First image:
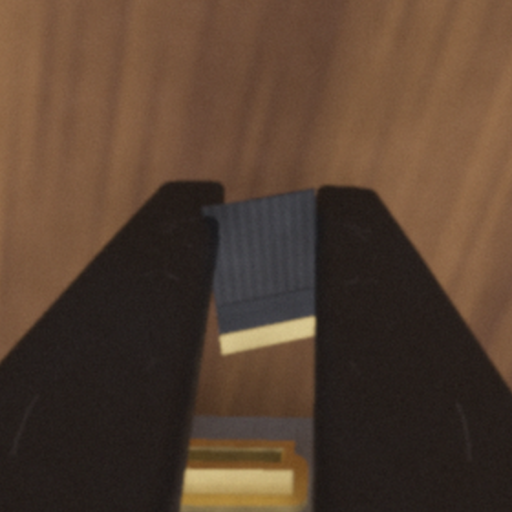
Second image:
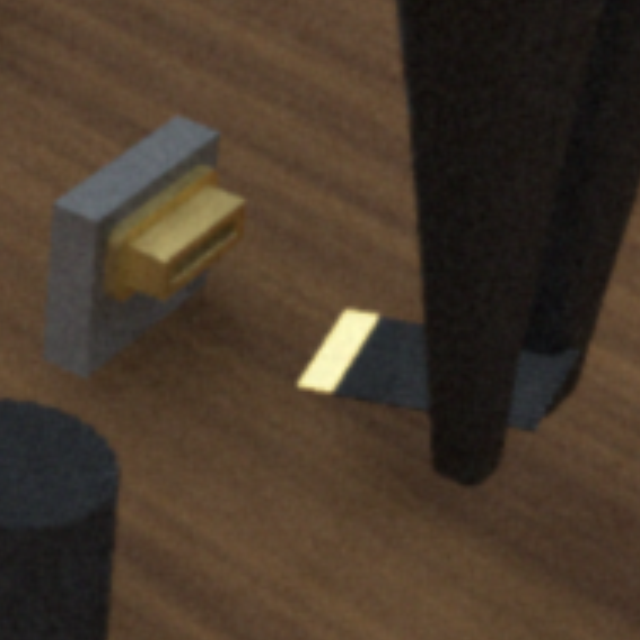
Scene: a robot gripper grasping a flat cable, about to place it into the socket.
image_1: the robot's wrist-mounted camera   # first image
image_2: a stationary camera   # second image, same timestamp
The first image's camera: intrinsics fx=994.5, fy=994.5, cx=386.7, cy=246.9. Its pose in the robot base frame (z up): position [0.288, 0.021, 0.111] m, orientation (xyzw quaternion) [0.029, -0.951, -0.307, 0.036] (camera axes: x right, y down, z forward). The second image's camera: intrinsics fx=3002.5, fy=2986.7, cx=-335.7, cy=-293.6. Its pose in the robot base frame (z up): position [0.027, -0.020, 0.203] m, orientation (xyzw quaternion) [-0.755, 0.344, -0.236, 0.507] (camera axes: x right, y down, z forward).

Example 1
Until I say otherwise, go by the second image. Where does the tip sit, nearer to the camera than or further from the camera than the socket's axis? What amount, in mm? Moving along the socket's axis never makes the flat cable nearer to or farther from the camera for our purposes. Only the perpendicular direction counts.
Nearer, 2.7 mm

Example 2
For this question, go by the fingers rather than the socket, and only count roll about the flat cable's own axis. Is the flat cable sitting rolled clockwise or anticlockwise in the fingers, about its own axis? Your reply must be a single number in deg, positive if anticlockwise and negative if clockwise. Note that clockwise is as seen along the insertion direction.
14

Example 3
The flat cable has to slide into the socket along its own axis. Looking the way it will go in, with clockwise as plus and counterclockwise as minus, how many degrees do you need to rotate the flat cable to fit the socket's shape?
+14°

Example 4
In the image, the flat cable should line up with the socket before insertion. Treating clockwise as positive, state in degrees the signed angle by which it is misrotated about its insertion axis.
-14°

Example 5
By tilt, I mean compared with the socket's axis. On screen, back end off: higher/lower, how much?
Higher, 12°

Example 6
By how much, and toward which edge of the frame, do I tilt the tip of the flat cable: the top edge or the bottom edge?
12° toward the top edge

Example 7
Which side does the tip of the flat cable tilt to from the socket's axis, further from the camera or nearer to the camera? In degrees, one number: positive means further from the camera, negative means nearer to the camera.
5

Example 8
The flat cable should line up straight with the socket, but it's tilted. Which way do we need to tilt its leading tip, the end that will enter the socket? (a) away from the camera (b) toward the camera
b

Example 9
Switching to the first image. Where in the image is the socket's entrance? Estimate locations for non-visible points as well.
(230, 454)

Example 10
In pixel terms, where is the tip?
(270, 342)

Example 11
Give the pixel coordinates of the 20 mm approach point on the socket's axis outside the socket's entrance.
(228, 347)

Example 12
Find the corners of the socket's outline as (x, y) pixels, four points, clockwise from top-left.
(180, 448), (282, 449), (281, 460), (178, 459)

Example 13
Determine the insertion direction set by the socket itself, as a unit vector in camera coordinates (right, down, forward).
[-0.08, 0.81, 0.58]

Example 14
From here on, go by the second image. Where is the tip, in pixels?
(323, 349)

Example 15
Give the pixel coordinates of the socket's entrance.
(205, 249)

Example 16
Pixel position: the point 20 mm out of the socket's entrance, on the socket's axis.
(359, 313)

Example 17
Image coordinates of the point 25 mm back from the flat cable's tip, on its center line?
(536, 387)

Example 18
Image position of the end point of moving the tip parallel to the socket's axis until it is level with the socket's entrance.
(179, 288)

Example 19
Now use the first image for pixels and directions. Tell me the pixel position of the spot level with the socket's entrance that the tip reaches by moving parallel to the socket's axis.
(269, 440)

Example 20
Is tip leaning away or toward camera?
away

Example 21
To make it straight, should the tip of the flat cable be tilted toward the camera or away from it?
The tip should be tilted 13° toward the camera.
